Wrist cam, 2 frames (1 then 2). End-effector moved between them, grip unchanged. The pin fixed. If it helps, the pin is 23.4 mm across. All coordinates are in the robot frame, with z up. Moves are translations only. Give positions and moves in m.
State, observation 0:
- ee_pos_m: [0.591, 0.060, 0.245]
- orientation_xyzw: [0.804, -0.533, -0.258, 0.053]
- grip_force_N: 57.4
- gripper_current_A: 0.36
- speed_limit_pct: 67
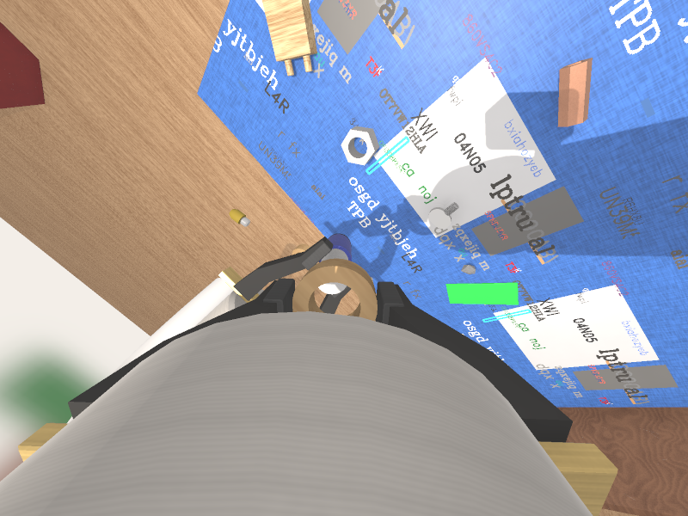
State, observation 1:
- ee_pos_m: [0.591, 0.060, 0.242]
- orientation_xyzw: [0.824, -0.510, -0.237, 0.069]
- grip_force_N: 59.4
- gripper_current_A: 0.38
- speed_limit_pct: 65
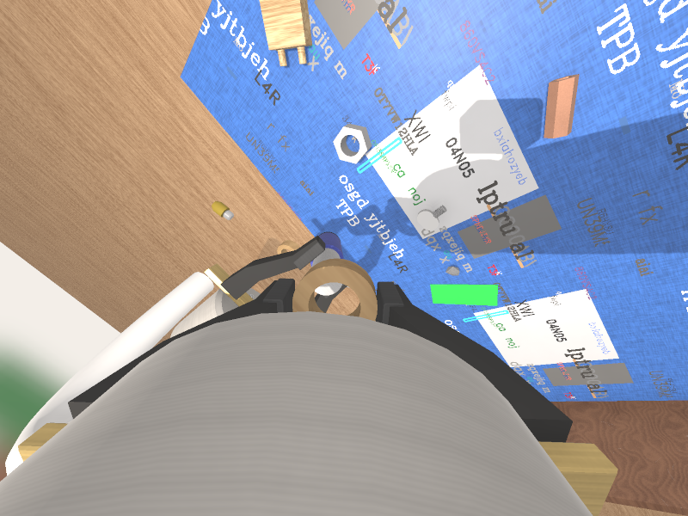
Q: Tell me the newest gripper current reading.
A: 0.38 A

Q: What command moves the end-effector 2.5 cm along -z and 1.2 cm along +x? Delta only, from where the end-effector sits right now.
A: [0.012, 0.000, -0.025]
